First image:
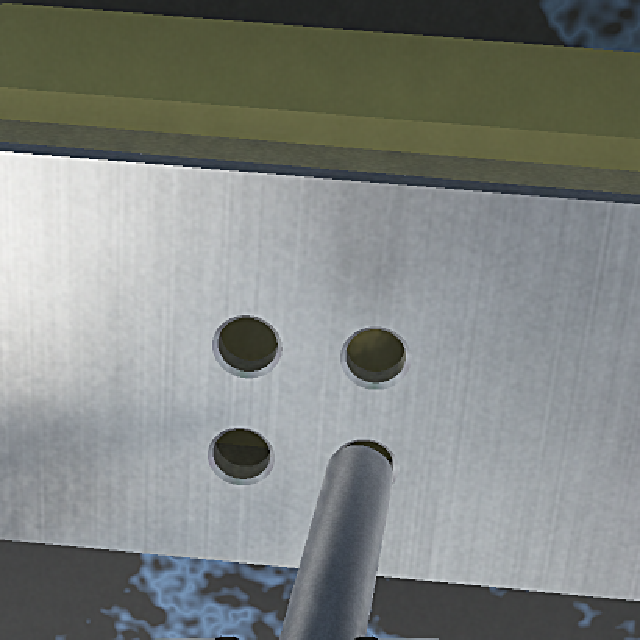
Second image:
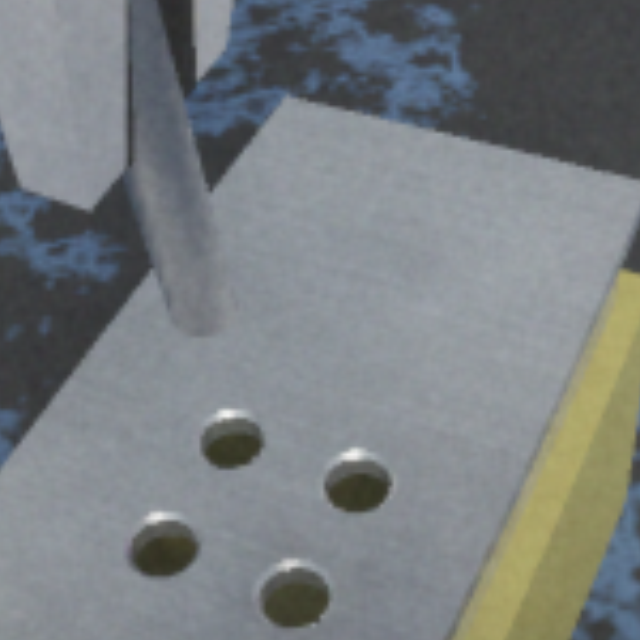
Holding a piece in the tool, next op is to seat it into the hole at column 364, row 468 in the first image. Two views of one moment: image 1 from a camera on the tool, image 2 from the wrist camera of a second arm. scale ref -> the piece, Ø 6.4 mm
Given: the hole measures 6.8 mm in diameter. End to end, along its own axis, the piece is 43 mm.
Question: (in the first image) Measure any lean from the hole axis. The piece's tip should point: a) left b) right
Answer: a
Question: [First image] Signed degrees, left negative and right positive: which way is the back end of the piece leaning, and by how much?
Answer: -6°
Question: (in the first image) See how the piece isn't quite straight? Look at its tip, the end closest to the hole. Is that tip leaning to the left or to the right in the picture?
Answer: Right
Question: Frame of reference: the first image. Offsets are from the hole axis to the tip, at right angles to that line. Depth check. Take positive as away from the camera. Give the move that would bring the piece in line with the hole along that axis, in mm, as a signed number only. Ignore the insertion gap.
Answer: +13.4
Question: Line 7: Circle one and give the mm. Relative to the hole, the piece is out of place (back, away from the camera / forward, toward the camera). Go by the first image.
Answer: Forward, toward the camera, 13.4 mm
